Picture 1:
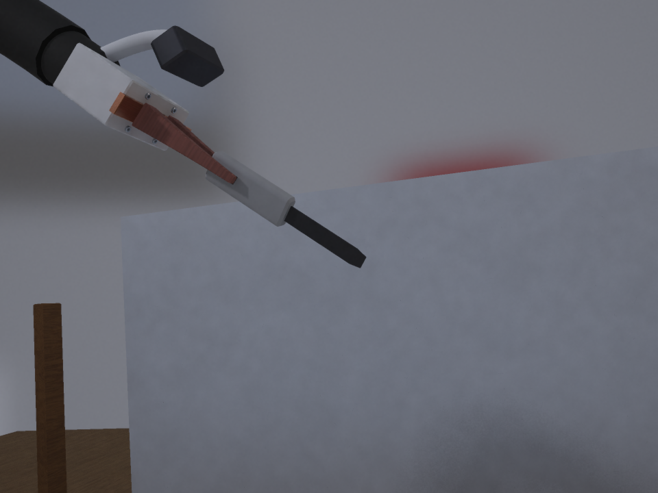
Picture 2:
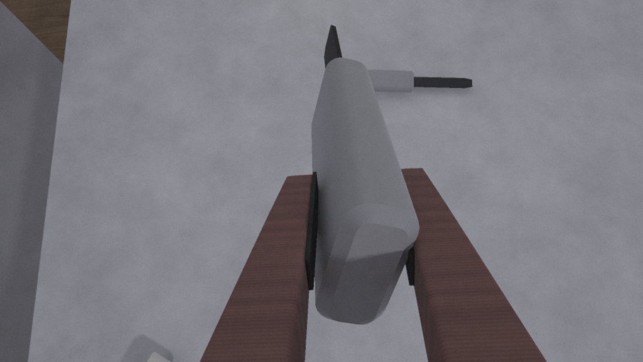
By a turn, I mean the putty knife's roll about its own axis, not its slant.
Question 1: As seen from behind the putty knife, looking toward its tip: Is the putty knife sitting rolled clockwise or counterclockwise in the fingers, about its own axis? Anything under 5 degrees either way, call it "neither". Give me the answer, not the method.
Clockwise
